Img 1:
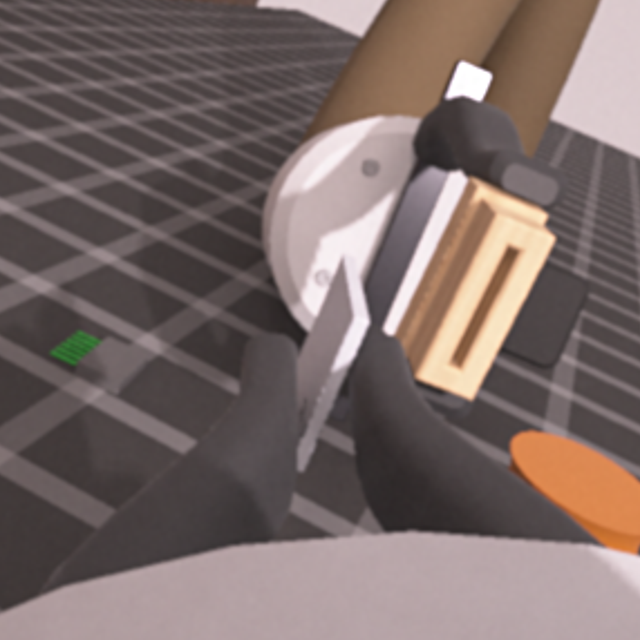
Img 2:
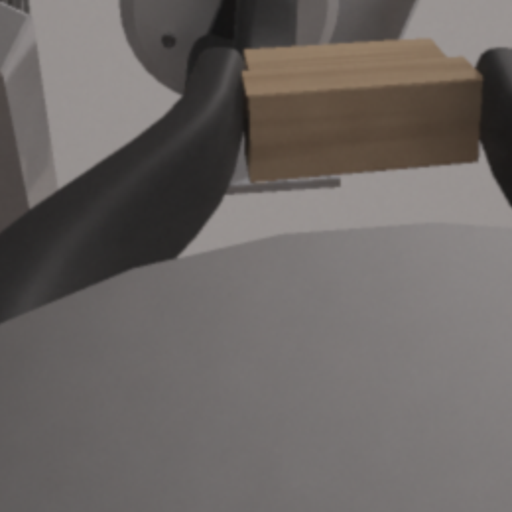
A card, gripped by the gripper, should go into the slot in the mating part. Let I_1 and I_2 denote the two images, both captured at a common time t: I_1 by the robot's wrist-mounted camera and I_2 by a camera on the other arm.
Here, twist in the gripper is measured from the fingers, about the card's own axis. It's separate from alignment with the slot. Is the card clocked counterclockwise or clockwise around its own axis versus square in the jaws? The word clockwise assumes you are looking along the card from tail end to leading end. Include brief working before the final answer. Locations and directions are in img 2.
Across its leading end, its midline runs from [220, 191] to [340, 182]
Square in the fingers, that would run from [224, 170] to [336, 202]
So it's rolled about 21° clockwise
Answer: Clockwise

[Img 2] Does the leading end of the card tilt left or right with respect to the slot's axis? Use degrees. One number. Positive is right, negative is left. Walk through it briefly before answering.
Leading end at [281, 187]
10 mm back along its center line: [275, 163]
If it were straight, that would be at [275, 163]
The difference has a component of 0.0 px left
At about 4.82 px/mm, that's 0.0 / 4.82 = 0.0 mm
Its tail end leans asin(0.0 / 10) = 0° that way
Answer: 0

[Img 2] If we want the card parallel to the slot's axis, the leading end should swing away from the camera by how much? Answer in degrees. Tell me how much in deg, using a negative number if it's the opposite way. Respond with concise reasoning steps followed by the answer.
Leading end at [281, 187]
10 mm back along its center line: [275, 163]
If it were straight, that would be at [275, 163]
The difference has a component of 0.0 px away from the camera
At about 4.26 px/mm, that's 0.0 / 4.26 = 0.0 mm
Its tail end leans asin(0.0 / 10) = 0° that way
Answer: 0

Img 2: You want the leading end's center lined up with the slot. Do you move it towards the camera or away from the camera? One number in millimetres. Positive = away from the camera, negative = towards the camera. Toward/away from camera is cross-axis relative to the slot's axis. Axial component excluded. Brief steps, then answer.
Leading end at [281, 187], slot at [338, 73]
Gap along the axis ≈ 10.5 mm
Pushed straight in, it lands at [288, 214]
Its miss has a component of 115.4 px away from the camera
Scale that way ≈ 4.88 px/mm
Offset = 115.4 / 4.88 = 23.6 mm
Answer: -23.6

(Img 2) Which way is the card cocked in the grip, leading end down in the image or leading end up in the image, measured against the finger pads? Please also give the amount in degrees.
Can't tell exactly from this view: somewhere between 11° up and 26° down. I'd look again from closer, or from another side.

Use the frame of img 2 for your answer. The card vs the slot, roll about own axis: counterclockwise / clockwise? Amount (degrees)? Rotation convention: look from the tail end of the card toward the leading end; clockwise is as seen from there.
2° counterclockwise
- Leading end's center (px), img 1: [321, 319]
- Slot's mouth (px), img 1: [484, 310]
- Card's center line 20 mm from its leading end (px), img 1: [325, 363]
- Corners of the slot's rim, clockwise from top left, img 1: [508, 246], [521, 251], [460, 371], [447, 366]
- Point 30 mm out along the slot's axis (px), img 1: [521, 375]
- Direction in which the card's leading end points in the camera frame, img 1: [0.00, -0.30, 0.96]
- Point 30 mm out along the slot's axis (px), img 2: [311, 21]
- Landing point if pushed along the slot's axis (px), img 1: [319, 299]

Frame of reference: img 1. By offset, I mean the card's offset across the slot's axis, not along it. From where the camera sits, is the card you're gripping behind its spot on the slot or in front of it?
In front

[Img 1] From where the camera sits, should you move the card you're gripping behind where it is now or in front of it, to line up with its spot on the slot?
Behind
